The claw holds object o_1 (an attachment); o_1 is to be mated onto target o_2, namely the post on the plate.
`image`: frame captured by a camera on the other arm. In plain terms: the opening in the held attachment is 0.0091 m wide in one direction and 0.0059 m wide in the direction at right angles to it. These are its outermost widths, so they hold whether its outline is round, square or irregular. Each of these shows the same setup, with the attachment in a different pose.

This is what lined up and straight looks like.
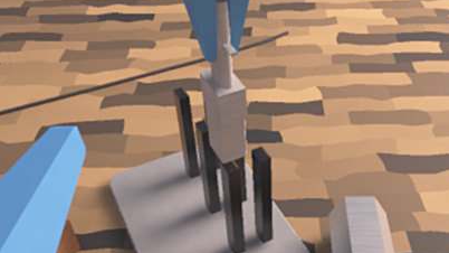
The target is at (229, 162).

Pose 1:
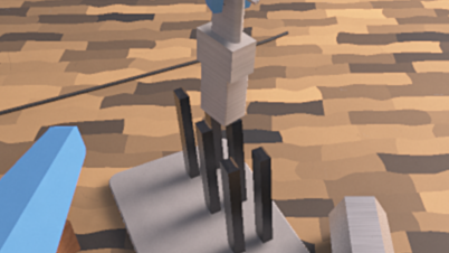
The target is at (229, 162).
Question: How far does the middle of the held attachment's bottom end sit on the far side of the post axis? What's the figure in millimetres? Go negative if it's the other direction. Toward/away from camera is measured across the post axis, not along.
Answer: -2.9
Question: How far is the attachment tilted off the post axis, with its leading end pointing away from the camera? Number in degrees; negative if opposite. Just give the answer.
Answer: 3
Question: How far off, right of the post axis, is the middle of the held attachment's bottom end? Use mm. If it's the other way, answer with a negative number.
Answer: -0.9
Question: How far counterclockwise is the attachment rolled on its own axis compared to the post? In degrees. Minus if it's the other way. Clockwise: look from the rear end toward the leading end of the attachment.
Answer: 18
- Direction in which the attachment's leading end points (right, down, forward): [-0.13, 0.76, 0.64]

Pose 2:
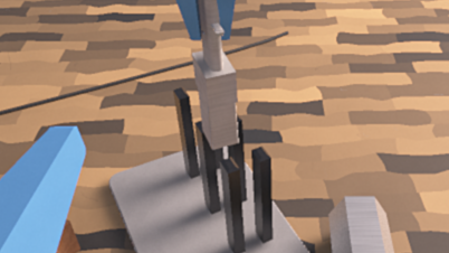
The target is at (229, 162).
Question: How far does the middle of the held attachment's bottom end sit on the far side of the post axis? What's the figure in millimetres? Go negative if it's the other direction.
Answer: -1.4
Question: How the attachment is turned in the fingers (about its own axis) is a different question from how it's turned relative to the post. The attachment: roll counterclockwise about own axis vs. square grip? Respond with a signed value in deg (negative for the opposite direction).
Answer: 20
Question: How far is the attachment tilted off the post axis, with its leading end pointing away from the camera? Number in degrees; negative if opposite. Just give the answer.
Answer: 0
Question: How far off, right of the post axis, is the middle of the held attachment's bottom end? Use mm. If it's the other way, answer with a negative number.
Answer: -2.6
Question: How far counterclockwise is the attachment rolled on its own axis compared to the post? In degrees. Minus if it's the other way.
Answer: -5
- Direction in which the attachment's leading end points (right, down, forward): [-0.02, 0.79, 0.61]

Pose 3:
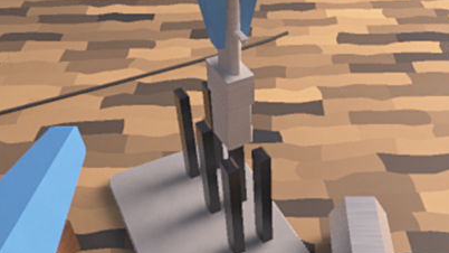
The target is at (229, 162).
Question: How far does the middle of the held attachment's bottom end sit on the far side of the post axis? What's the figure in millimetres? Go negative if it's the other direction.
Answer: 2.9
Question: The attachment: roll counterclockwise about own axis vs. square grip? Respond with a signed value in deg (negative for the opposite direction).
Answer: 3
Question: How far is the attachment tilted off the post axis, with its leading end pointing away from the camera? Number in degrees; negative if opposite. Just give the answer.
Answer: 2
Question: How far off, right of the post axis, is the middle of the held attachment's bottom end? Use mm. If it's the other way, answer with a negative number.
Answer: 2.2
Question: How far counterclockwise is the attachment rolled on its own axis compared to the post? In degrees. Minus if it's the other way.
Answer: 3
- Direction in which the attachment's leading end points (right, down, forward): [-0.05, 0.77, 0.63]

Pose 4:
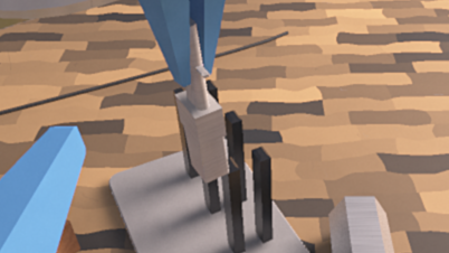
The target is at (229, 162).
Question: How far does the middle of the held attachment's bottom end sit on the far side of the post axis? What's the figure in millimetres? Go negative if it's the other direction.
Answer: -2.8
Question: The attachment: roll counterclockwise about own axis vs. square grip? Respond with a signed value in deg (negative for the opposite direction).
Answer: -11
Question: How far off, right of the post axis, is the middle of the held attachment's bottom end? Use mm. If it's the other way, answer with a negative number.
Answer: -7.8
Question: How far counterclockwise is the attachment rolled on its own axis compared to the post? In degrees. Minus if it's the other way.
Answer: 4
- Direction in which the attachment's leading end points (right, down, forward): [0.03, 0.79, 0.62]
